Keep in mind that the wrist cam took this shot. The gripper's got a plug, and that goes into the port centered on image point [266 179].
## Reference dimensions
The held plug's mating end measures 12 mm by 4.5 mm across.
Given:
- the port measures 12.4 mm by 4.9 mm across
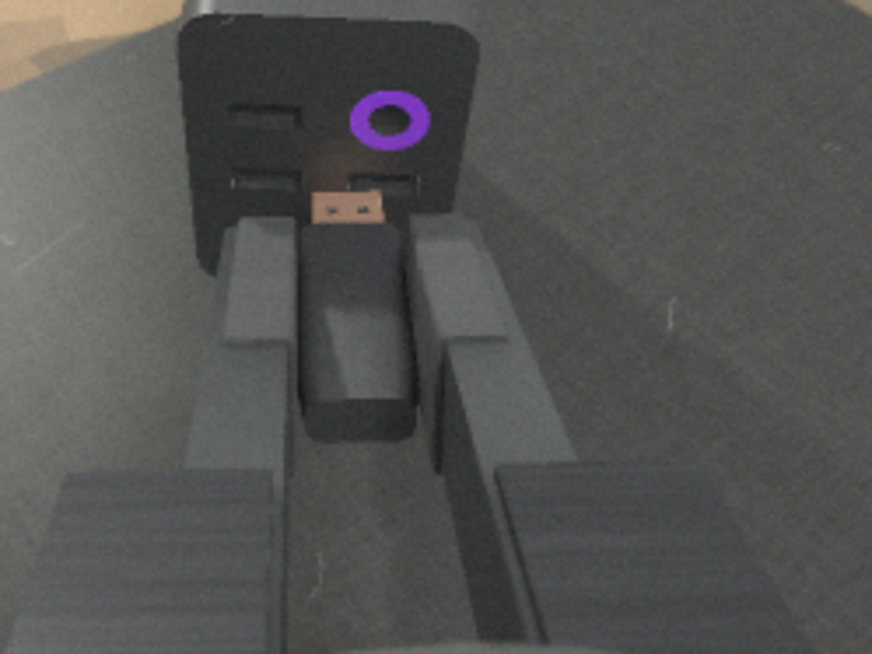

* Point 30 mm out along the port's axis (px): [253, 316]
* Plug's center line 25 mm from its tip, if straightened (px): [343, 313]
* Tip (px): [346, 201]
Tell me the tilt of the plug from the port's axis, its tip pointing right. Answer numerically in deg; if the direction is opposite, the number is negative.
-3
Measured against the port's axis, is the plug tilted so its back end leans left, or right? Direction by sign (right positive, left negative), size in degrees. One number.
3
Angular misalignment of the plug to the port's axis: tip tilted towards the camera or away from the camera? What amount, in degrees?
10° away
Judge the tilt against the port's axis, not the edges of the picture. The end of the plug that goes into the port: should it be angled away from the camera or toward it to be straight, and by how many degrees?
Toward the camera, 10°
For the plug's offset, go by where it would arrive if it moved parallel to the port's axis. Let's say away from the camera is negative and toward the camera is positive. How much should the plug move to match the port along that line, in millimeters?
+4 mm
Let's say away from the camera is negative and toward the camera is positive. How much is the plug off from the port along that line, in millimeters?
-4 mm
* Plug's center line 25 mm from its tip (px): [352, 295]
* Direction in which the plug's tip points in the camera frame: [-0.02, -0.65, 0.76]
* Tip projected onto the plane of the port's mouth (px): [346, 197]
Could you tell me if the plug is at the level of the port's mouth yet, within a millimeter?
Yes
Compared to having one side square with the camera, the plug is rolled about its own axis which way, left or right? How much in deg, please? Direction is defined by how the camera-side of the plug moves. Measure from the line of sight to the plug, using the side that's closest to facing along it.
4° right
